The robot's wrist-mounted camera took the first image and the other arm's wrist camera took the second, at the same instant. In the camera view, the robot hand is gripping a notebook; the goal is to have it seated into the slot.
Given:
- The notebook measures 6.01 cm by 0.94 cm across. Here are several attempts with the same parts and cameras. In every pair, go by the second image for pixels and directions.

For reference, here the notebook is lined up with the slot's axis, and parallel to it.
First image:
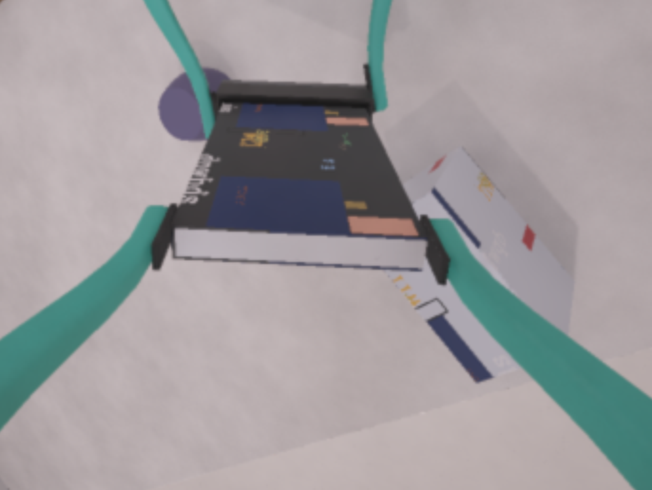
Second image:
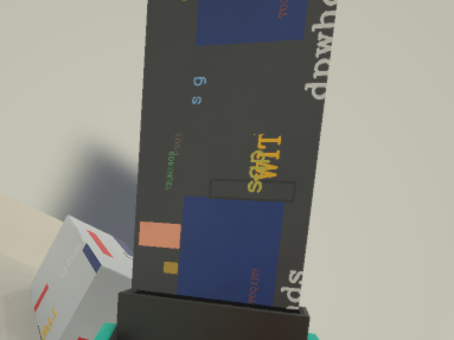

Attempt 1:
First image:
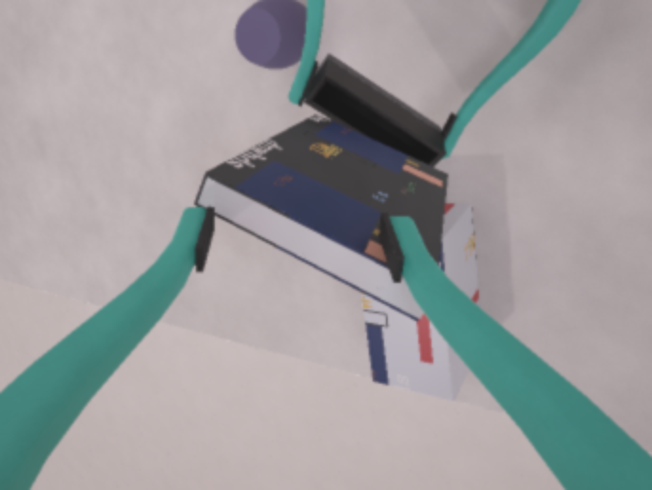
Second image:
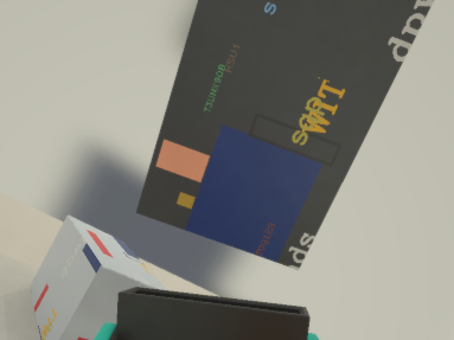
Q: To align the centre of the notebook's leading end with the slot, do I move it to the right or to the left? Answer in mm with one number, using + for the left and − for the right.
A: 0.2
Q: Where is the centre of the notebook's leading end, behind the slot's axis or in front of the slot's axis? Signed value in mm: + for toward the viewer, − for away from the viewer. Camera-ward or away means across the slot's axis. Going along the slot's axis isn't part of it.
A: -0.1
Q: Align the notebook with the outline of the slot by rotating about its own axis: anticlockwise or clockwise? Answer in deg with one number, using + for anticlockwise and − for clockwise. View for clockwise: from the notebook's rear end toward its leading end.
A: -14
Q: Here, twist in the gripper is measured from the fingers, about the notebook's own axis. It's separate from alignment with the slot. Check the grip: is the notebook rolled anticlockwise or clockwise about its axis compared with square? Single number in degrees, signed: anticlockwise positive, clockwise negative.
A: -20
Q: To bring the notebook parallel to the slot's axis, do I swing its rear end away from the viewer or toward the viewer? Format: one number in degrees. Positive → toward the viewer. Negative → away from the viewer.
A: -13
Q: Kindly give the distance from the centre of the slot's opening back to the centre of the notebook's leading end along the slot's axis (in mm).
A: 22.2

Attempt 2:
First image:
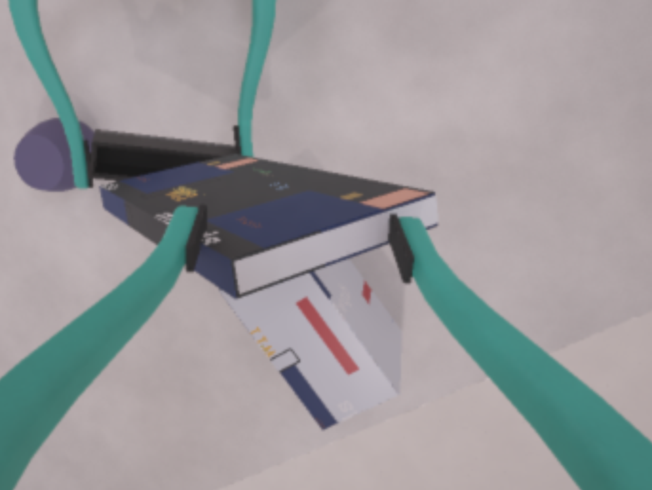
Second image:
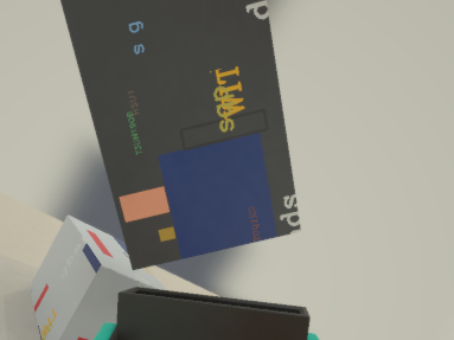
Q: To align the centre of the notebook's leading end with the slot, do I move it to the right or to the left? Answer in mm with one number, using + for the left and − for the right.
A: -0.6
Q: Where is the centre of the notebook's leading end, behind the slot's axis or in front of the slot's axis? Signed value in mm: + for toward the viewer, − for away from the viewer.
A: -0.3
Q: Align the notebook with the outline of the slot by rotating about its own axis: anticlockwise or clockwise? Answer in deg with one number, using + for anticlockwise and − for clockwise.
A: -16
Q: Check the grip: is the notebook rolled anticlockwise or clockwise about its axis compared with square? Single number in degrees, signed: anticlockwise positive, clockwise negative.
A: 12
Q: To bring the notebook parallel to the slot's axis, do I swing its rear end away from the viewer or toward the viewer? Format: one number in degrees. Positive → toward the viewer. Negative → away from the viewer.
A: -7
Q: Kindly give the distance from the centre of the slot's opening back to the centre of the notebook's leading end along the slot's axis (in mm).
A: 18.3

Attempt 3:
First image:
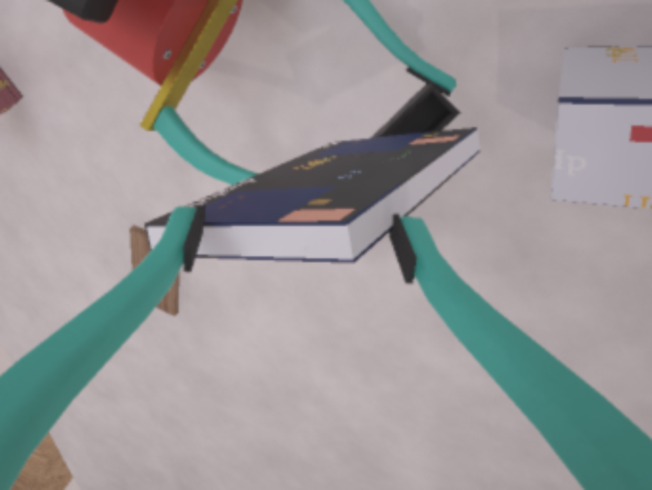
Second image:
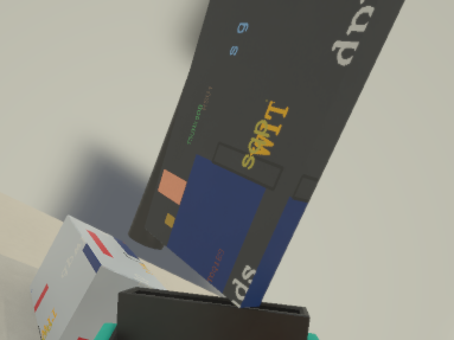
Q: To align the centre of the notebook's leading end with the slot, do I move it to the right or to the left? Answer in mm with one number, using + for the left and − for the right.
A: -7.7
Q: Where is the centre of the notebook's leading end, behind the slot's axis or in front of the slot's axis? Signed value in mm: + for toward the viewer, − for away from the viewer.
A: -1.2
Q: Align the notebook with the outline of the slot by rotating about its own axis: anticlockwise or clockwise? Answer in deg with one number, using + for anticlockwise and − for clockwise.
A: 36
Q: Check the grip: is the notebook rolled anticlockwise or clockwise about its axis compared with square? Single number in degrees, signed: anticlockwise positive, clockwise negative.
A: 15
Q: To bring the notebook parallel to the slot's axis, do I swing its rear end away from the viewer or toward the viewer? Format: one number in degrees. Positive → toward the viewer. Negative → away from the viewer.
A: -16
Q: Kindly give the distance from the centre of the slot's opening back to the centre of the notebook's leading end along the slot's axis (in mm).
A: 13.0

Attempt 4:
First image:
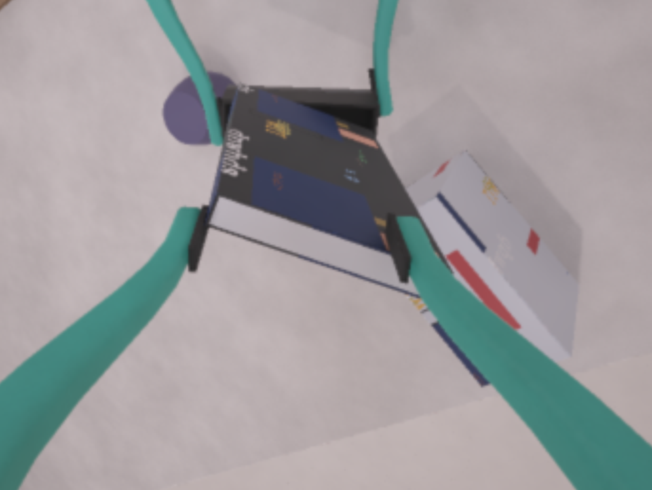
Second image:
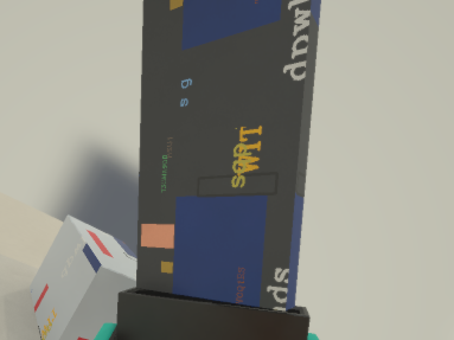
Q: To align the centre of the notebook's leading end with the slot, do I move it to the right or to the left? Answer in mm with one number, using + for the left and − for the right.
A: -1.7
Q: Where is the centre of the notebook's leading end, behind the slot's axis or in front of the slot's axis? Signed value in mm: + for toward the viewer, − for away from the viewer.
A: 2.1
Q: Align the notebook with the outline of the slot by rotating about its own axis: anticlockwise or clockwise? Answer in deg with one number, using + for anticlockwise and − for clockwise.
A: 19
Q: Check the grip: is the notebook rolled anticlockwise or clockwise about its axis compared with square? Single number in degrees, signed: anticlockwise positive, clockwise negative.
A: -19
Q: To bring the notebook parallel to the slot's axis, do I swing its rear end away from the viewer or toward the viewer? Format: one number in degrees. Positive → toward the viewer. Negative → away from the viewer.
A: 0
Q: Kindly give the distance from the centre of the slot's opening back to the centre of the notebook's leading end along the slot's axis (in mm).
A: 1.2
